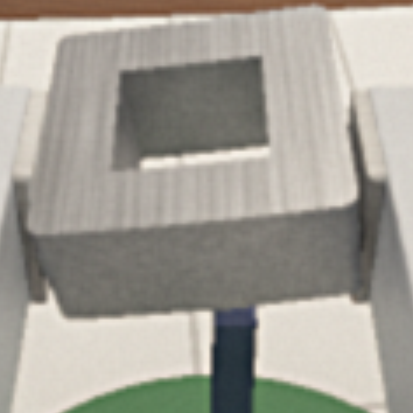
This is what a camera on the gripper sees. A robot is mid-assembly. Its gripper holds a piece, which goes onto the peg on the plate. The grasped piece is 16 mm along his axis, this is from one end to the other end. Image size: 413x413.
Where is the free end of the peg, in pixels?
[234, 300]

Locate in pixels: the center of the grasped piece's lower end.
[208, 202]

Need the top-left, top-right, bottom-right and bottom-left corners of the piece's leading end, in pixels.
[82, 122], [333, 95], [365, 295], [59, 323]

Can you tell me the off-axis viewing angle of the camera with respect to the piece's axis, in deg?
44

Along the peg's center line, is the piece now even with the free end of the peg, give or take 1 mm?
No

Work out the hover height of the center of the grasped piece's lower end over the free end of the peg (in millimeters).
18.6

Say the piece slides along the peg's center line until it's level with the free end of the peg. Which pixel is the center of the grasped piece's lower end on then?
[207, 300]

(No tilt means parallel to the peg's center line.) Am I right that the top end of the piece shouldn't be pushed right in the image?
No

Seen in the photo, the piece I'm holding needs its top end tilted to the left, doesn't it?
No

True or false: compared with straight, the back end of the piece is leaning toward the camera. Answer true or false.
true

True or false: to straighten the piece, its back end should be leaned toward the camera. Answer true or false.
false

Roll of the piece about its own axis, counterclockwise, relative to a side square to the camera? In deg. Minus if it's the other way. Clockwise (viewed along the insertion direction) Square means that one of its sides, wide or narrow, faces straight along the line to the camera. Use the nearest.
-8

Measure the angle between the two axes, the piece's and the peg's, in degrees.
9
